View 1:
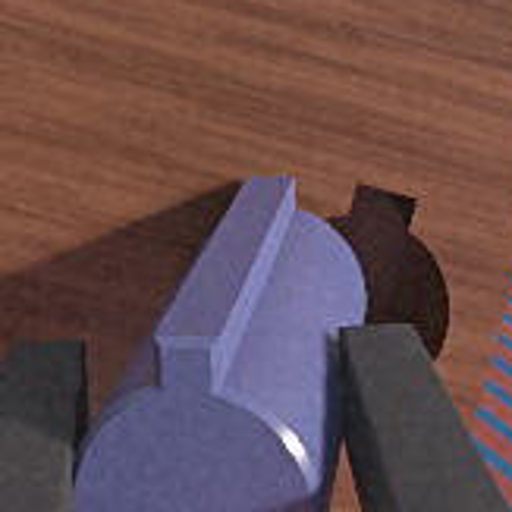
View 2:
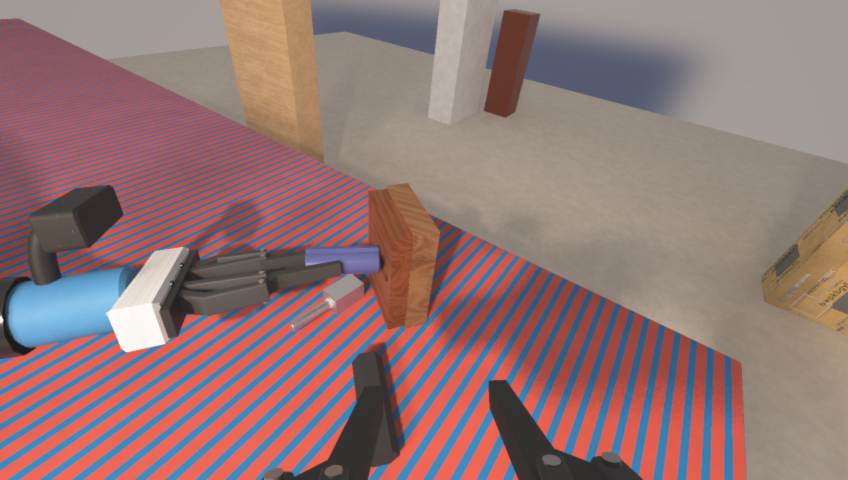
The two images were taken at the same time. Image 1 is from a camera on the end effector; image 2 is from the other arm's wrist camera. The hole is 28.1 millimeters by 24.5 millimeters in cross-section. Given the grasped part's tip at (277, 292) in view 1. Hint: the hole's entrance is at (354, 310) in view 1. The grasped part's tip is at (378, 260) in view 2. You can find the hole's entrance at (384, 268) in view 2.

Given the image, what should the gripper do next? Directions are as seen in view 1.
Swing the grasped part's back end 9.5° right and 6.5° to the far side, pivoting on its tip. Twist it 18.2° clockwise, as seen from its back end. Shift the grasped part 9 mm right and 6 mm to the far side. Then slide it straight in.
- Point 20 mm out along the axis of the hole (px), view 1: (377, 376)
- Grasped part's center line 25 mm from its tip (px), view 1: (252, 360)
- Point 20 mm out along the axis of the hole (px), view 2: (362, 272)
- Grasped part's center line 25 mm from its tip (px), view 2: (351, 262)
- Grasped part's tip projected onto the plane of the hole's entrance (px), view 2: (381, 260)
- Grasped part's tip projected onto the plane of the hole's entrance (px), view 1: (276, 286)
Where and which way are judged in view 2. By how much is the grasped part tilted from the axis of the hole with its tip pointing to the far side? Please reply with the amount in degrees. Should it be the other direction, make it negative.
-7.8
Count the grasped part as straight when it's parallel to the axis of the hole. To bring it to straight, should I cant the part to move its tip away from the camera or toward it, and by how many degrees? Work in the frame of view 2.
Tip away from the camera, 7.8°
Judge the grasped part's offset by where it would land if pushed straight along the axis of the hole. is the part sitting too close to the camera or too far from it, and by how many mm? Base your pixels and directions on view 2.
too far from the camera, 7 mm
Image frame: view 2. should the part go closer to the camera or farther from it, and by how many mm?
closer to the camera, 7 mm
